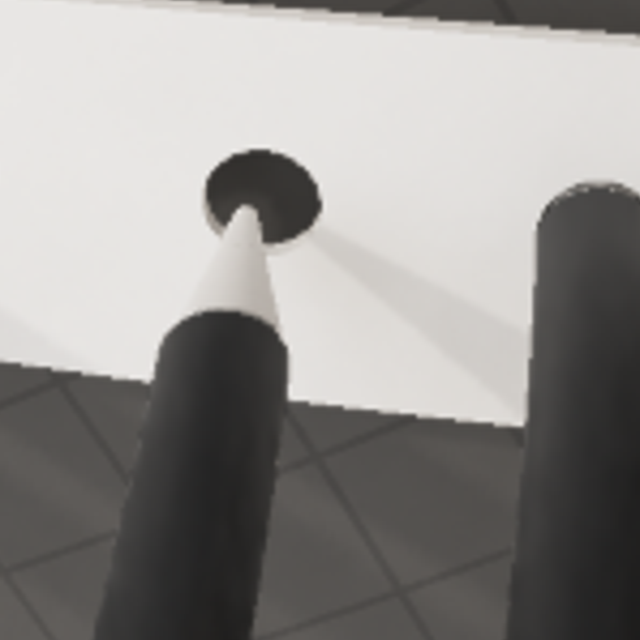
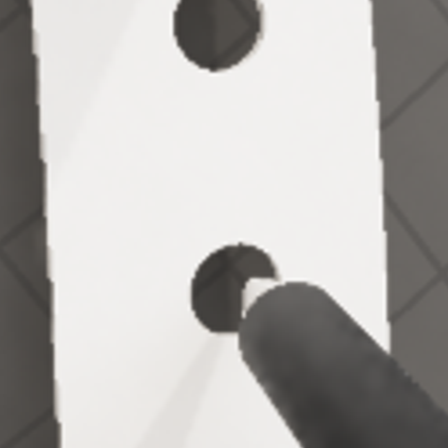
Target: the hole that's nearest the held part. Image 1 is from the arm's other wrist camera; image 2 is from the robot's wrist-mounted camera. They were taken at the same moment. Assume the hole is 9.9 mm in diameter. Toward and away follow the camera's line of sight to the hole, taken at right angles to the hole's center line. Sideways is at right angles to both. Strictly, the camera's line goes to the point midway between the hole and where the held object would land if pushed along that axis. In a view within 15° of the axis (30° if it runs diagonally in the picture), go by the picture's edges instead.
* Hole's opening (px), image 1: (261, 203)
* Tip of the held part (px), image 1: (246, 215)
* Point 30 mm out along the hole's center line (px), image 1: (195, 427)
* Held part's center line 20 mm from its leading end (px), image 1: (219, 387)
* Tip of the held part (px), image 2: (253, 287)
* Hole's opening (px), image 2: (236, 290)
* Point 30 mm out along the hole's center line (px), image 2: (340, 348)
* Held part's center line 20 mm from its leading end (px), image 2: (298, 342)
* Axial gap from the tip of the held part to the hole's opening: 3.4 mm
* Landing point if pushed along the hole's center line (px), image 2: (243, 282)
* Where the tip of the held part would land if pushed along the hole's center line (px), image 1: (252, 194)
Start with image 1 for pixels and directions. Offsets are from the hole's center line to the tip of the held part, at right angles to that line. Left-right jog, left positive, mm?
-0.9 mm
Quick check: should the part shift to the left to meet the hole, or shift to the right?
It should shift to the right.
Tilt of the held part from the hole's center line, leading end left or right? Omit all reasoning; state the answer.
Left
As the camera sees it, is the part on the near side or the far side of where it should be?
the near side
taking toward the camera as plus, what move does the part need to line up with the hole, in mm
-0.7 mm
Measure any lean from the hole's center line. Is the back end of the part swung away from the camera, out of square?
Yes
